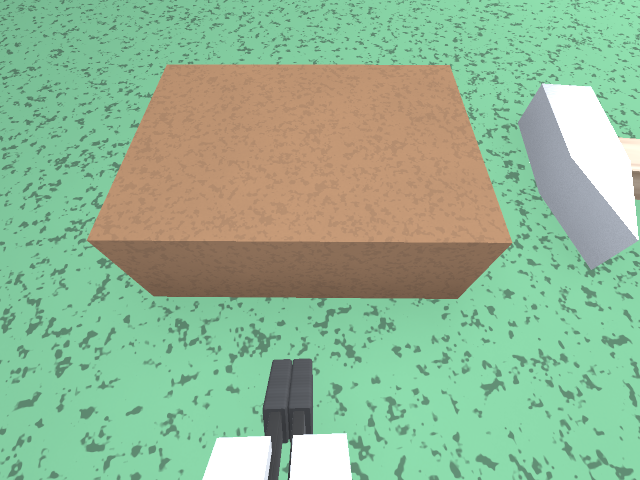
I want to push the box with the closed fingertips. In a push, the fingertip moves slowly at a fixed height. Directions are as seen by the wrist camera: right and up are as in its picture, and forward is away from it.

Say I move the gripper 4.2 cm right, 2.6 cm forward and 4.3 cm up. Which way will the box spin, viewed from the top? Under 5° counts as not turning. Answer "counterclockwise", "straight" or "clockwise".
counterclockwise
